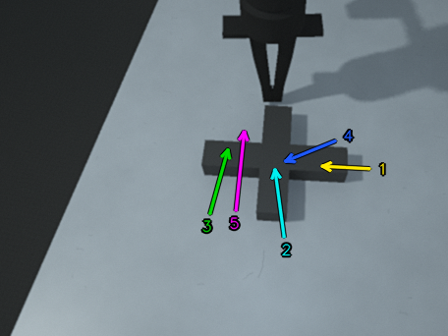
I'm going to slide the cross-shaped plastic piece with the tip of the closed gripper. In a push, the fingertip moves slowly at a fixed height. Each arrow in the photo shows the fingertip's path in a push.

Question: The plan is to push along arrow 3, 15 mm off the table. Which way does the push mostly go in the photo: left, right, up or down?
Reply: up

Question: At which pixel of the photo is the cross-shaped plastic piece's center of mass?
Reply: (275, 161)

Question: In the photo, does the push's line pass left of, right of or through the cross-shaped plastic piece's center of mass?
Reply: Left of it

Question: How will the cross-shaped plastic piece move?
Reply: It slides, and turns clockwise by about 20° (seen from above).
